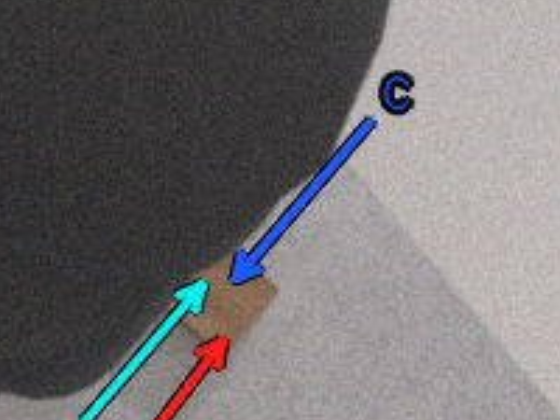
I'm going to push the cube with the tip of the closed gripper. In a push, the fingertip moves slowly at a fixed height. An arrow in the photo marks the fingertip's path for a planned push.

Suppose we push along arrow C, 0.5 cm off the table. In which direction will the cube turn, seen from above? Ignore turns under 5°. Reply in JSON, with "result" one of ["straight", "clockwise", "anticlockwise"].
{"result": "straight"}
